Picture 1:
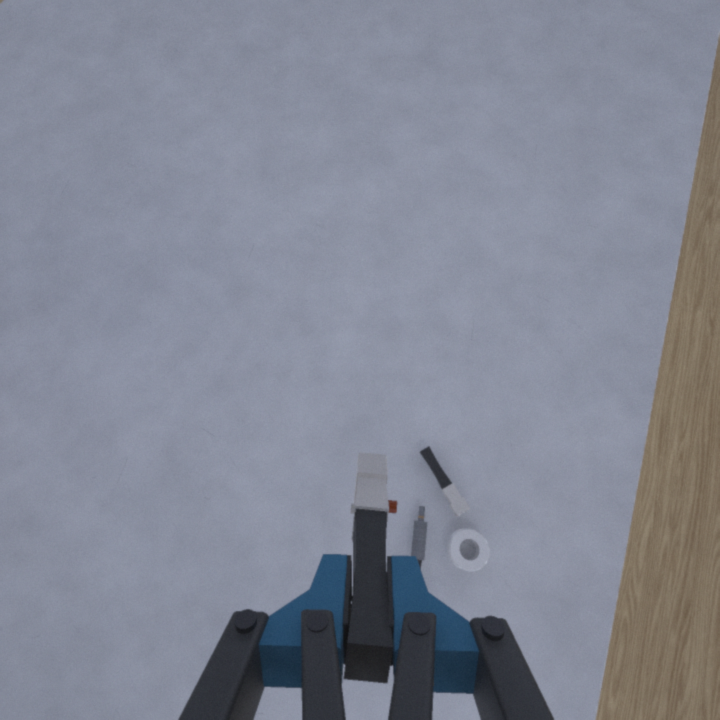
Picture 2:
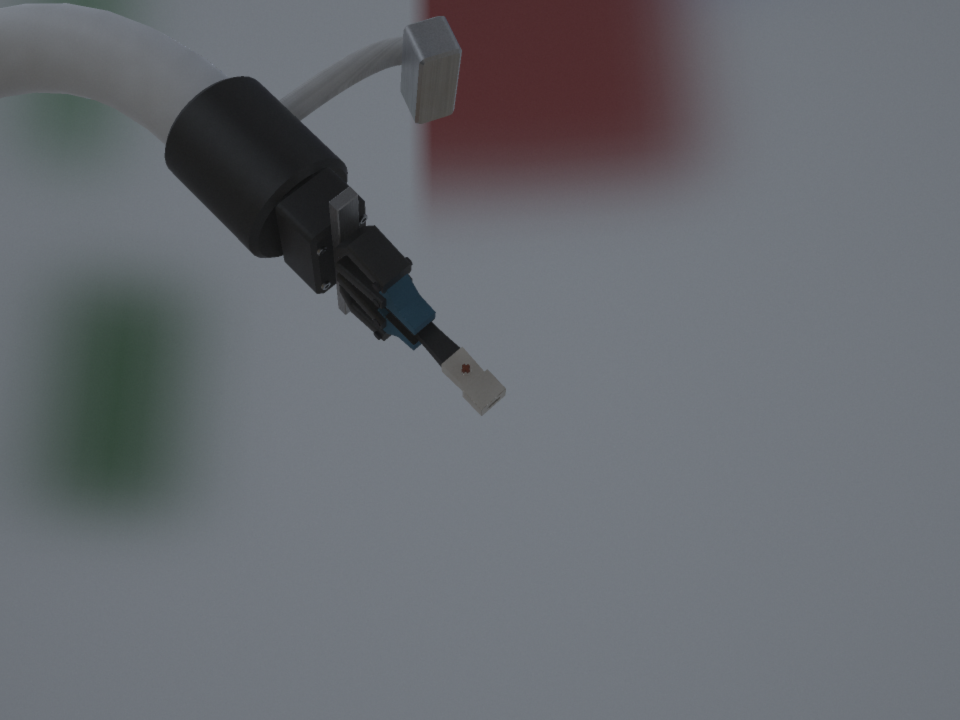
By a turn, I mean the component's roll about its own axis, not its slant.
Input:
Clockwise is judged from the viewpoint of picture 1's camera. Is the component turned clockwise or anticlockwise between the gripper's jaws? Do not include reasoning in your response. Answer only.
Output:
clockwise
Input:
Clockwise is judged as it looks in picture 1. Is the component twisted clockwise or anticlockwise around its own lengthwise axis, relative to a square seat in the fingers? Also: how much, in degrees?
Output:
5 deg clockwise
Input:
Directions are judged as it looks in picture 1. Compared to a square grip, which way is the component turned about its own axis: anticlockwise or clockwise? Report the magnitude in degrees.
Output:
5 deg clockwise
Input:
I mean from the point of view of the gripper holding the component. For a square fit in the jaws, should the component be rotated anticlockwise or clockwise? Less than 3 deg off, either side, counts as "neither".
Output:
anticlockwise
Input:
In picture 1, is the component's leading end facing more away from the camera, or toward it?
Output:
away
